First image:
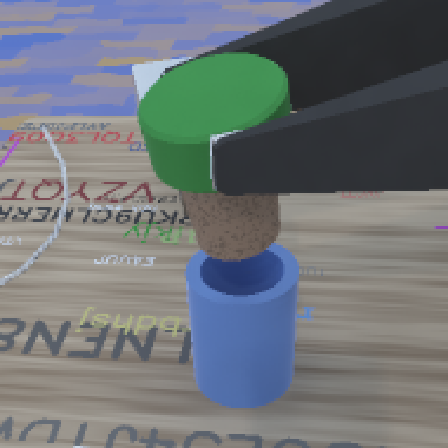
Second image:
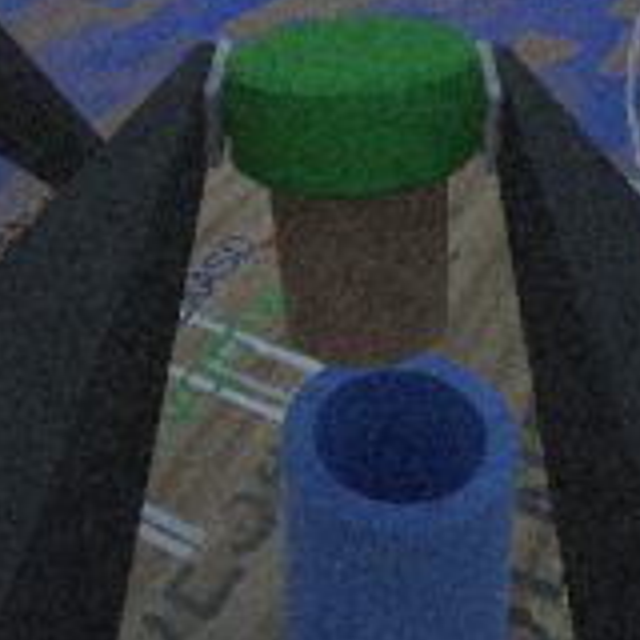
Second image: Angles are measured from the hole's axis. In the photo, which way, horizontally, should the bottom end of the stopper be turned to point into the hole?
Left

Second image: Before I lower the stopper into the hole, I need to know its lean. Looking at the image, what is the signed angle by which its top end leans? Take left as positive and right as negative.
5°

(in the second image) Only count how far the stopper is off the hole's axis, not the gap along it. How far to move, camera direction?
2 mm toward the camera.

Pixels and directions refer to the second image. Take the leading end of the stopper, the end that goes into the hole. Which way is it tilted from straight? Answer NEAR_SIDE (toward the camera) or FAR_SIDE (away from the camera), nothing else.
NEAR_SIDE

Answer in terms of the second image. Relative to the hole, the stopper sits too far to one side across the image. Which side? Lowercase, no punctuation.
left

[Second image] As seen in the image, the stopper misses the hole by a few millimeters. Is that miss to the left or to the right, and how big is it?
To the left, 5 mm
